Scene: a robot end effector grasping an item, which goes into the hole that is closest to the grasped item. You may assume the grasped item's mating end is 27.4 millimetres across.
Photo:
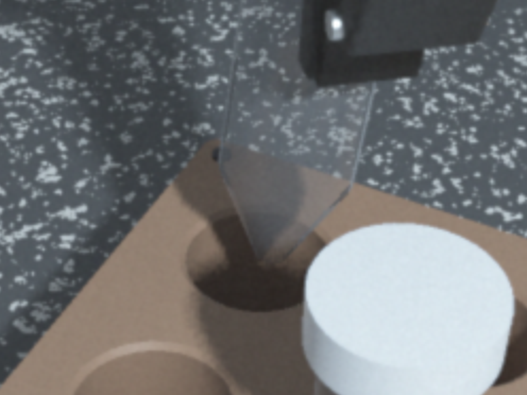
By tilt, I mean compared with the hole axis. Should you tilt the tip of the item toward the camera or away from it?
toward
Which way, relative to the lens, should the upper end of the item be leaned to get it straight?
Away from the lens
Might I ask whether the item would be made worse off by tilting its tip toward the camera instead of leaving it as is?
No
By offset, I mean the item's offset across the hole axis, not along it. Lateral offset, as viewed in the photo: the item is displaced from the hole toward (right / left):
Right
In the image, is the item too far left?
No
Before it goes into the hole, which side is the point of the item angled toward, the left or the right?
It's angled toward the left.
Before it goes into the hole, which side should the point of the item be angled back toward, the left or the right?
It should be angled back toward the right.
